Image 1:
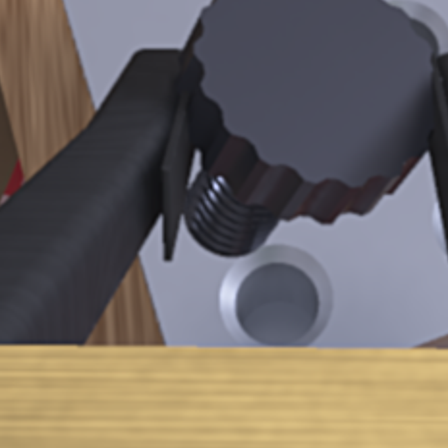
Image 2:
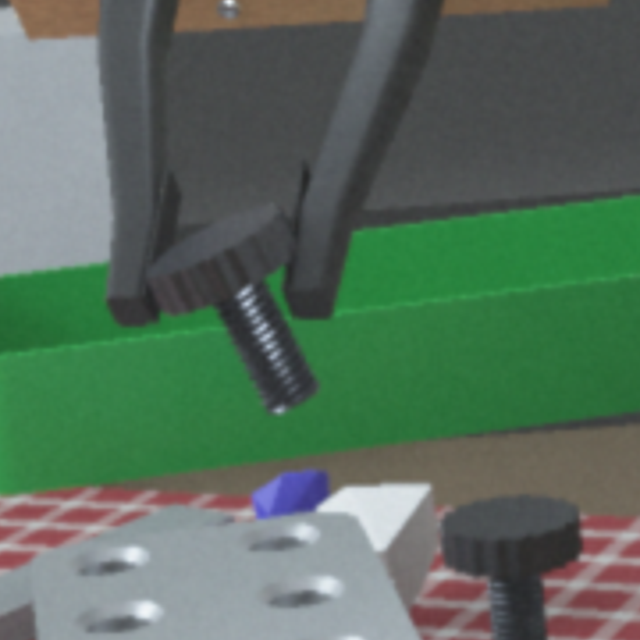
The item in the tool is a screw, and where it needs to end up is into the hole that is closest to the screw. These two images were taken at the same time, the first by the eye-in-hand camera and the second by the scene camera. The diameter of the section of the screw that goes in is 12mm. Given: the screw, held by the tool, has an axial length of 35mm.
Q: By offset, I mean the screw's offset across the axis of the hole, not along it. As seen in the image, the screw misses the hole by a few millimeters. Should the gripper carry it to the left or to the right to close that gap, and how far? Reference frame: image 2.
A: To the left, 5.6 mm
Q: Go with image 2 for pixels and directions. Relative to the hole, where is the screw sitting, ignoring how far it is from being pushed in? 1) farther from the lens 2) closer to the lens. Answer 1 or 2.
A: 2
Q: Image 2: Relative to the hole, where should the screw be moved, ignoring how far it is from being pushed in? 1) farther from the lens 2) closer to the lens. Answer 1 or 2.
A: 1
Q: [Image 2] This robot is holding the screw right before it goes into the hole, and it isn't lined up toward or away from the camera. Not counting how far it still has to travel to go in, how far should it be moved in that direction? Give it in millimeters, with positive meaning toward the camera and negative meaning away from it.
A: -2.2 mm
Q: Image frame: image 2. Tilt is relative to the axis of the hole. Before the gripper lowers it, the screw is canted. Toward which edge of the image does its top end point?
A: Left
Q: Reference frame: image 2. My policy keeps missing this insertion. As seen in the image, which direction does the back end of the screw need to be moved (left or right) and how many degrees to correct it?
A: Right, 21 degrees
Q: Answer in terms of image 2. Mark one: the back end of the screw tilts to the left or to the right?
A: left
